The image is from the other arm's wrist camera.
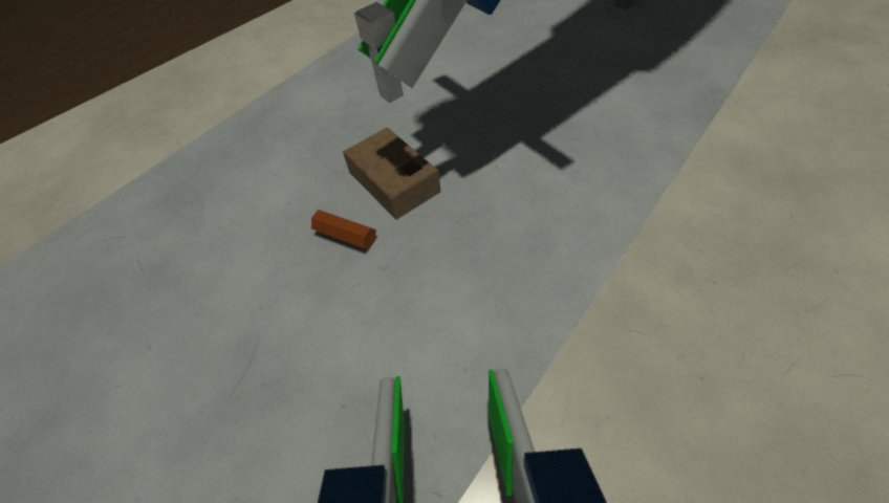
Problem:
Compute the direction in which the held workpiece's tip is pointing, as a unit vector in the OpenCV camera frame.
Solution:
[0.09, 0.57, 0.82]
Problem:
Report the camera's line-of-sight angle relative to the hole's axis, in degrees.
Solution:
47°
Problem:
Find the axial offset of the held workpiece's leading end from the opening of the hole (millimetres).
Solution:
44.2 mm
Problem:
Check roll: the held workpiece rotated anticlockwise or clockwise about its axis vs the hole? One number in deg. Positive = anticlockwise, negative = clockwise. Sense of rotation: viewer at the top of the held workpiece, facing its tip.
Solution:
0
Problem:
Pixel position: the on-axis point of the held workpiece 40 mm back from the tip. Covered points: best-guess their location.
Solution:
(373, 13)
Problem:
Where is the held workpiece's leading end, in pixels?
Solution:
(391, 95)
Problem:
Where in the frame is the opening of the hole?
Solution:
(410, 167)
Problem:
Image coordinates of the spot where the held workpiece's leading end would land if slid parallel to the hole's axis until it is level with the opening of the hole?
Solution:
(404, 163)
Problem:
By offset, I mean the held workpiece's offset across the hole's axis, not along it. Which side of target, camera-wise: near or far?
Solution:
Far.
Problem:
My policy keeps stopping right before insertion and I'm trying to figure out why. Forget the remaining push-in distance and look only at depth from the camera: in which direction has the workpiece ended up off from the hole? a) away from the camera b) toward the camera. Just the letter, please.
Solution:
a
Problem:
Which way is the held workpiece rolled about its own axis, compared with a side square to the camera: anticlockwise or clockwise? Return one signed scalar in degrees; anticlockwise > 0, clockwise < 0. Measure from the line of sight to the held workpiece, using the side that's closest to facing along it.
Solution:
+27
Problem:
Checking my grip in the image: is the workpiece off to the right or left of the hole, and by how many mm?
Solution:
Left, 3.0 mm
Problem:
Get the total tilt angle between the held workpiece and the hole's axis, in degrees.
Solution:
1°
